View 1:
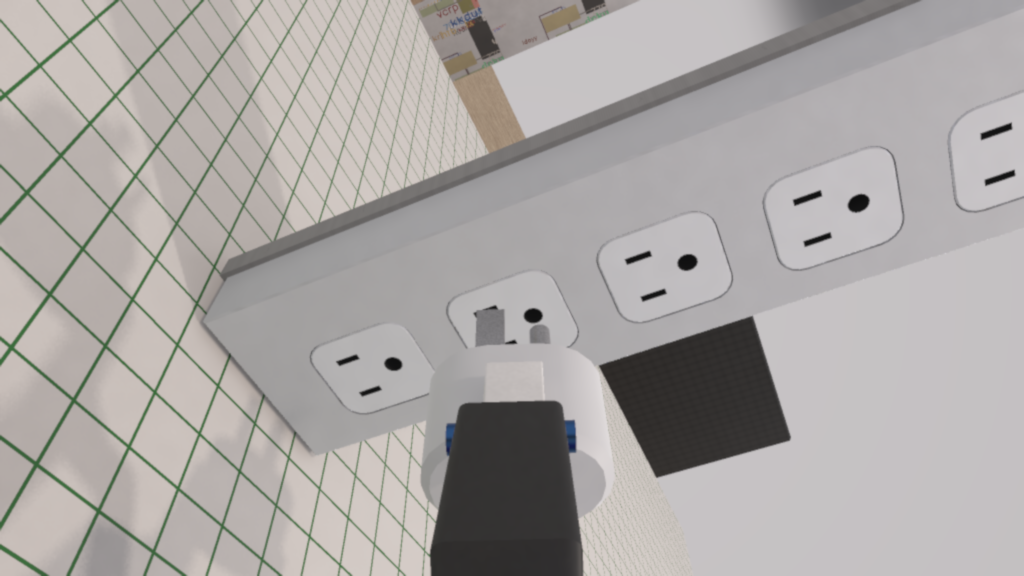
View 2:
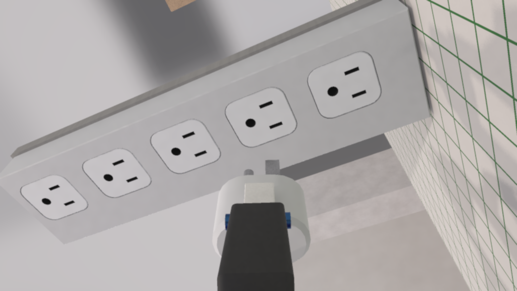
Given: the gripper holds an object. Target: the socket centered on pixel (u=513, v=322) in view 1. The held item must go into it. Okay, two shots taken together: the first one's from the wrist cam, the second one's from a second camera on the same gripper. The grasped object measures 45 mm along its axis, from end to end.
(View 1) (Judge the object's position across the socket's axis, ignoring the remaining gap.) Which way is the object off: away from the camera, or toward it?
toward
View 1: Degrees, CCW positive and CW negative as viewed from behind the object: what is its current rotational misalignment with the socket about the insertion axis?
-22°
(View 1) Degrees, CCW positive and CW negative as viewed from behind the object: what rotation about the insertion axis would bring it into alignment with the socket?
22°
